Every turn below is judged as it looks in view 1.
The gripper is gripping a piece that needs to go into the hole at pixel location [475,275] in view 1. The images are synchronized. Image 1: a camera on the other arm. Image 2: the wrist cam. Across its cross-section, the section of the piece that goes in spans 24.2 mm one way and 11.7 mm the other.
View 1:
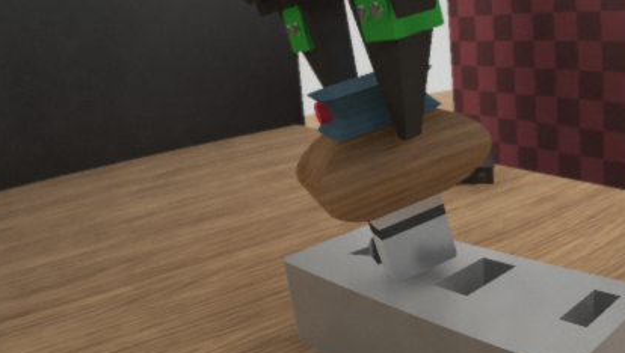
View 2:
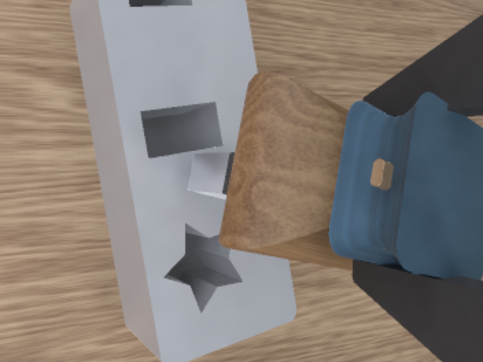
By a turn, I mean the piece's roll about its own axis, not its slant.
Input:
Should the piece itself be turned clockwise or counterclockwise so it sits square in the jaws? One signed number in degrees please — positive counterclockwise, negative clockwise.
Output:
10
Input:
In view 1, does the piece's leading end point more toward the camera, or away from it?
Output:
away
